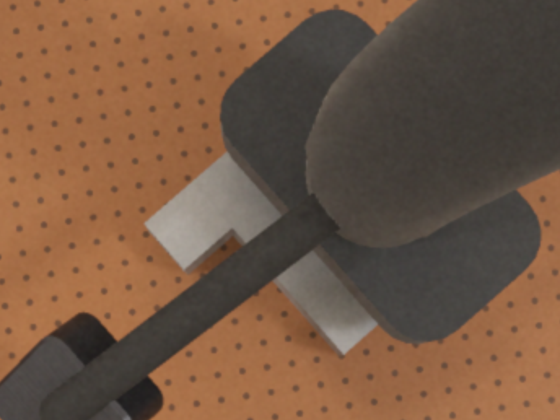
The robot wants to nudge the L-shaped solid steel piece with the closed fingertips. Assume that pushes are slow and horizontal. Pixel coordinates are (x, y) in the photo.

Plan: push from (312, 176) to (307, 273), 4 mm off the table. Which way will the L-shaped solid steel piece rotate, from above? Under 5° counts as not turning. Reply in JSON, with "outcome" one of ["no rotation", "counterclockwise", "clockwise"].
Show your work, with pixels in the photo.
In the photo, it goes mostly down.
The center of mass is at (267, 246).
The push's line passes right of the center of mass.
Pushing down, right of the center of mass, turns it clockwise.
Answer: {"outcome": "clockwise"}
